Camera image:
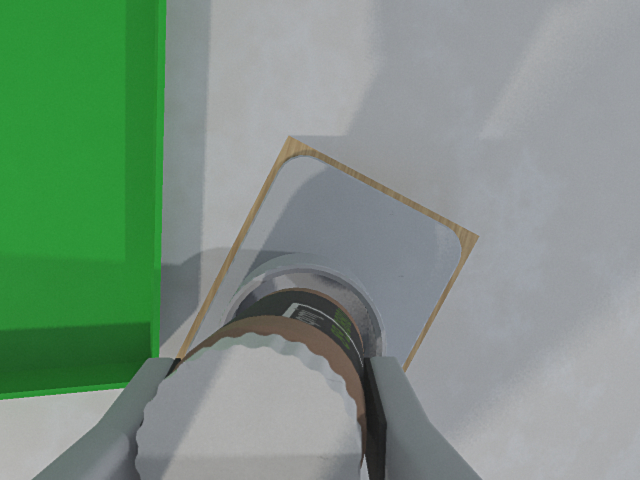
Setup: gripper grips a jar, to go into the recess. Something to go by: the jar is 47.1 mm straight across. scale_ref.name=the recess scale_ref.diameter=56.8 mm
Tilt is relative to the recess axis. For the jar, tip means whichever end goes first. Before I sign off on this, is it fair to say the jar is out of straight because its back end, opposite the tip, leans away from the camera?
No
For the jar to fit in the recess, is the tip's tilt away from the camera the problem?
Yes
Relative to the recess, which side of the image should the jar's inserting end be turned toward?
Left
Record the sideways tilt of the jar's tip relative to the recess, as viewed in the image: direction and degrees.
Right, 6°
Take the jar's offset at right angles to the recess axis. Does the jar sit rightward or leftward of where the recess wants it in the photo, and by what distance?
Leftward, 1.2 mm
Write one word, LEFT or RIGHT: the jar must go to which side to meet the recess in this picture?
RIGHT
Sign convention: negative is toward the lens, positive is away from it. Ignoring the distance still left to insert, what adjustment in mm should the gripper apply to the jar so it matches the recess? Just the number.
0.9
